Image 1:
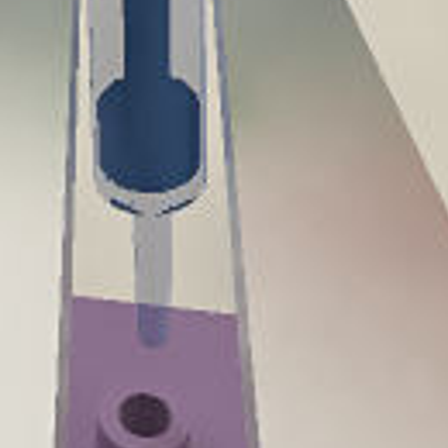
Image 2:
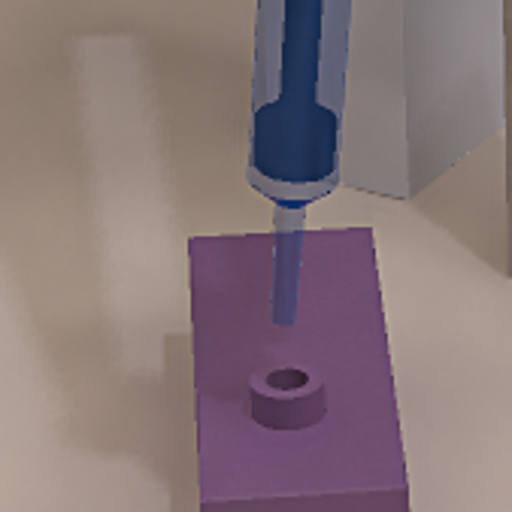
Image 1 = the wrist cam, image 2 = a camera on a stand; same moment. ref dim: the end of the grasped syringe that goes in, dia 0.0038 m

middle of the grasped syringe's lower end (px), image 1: x=154, y=336
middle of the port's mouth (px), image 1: x=144, y=415
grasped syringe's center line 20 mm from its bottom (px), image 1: x=150, y=170
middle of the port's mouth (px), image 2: x=286, y=379
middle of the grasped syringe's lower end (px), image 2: x=283, y=320
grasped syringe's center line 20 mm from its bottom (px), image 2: x=292, y=174
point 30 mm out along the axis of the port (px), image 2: x=273, y=162
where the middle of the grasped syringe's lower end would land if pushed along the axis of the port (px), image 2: x=287, y=383
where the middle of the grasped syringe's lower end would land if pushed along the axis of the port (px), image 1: x=145, y=406

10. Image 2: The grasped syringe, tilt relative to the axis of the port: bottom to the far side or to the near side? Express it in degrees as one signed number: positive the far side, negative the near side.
1

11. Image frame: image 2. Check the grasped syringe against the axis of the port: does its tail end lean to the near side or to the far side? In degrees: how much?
near side, 1°

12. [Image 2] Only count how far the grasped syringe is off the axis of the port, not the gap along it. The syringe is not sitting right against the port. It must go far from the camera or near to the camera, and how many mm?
Far from the camera, by 1.1 mm.

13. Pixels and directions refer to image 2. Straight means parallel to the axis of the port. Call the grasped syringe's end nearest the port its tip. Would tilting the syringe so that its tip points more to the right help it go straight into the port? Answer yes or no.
yes

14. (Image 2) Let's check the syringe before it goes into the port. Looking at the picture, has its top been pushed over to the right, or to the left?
Right

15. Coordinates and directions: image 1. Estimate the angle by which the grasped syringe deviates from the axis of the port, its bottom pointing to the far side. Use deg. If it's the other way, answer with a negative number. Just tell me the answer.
-1
